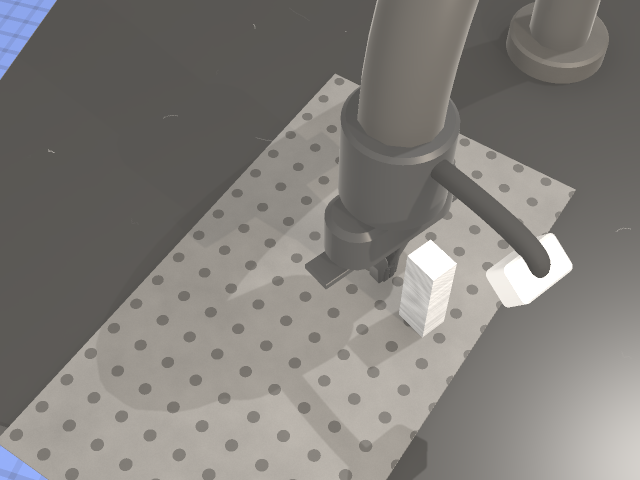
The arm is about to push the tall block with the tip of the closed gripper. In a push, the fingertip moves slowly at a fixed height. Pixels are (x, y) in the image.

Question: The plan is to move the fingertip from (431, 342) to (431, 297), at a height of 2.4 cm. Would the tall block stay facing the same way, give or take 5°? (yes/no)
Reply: no
